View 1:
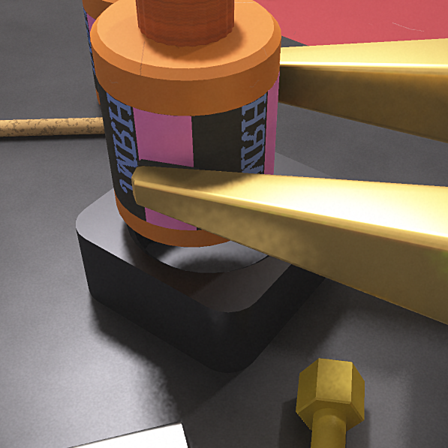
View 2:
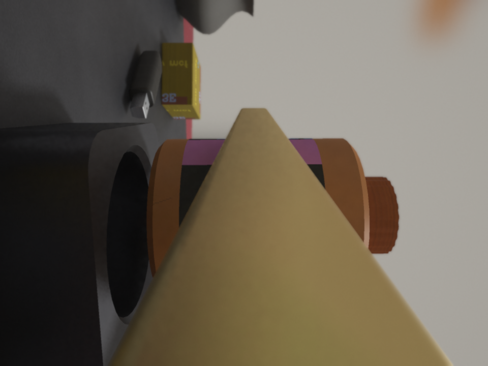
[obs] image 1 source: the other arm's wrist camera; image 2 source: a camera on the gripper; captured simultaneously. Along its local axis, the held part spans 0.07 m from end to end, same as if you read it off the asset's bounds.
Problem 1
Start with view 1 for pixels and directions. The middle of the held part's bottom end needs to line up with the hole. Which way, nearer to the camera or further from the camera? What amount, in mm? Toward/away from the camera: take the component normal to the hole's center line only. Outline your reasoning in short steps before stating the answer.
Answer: View 1: leading end at [194, 198], hole at [210, 213]
View 2: leading end at [164, 216], hole at [137, 232]
Let g be the gap along the axis, d the offset away from view 1's camera, and s the offset to the right in view 1
s ≈ -4.9 mm
In view 1 it looks 4.8 mm out along the axis: 0.75 g + 0.66 d + 0.01 s = 4.8
In view 2 it looks 7.9 mm out along the axis: 0.96 g + 0.22 d - 0.15 s = 7.9
Solving: g = 7.8 mm, d = -1.5 mm
Final answer: Further, 1.5 mm
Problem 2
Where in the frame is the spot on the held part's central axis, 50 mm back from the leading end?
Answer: [187, 52]
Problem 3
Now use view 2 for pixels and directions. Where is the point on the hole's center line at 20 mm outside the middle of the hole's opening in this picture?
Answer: [201, 232]
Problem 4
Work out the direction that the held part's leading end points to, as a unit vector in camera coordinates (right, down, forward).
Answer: [-1.00, 0.01, -0.01]
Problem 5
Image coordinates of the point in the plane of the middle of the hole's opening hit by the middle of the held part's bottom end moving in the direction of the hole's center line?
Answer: [139, 216]
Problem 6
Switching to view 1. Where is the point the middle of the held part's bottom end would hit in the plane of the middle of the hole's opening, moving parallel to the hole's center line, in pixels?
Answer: [195, 216]
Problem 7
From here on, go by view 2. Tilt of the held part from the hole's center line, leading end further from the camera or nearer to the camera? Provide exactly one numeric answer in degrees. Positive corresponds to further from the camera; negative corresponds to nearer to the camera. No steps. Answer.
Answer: 0
